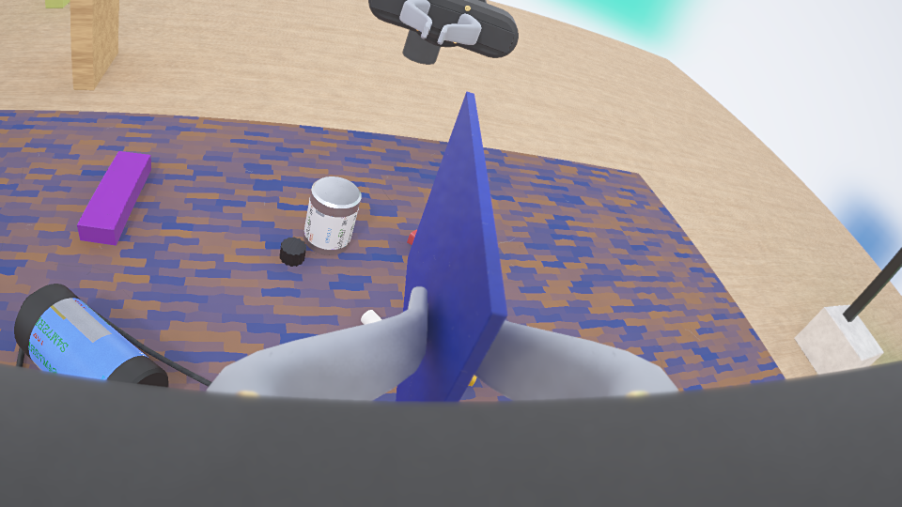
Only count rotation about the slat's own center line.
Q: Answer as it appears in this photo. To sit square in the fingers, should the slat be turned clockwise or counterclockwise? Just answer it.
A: Counterclockwise
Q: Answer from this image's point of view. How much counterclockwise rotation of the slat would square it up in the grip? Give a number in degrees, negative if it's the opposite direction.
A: +18
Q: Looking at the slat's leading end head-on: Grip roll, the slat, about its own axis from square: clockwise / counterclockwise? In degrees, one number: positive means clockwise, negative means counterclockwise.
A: -18
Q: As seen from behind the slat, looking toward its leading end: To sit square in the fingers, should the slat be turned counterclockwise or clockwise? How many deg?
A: 18° counterclockwise
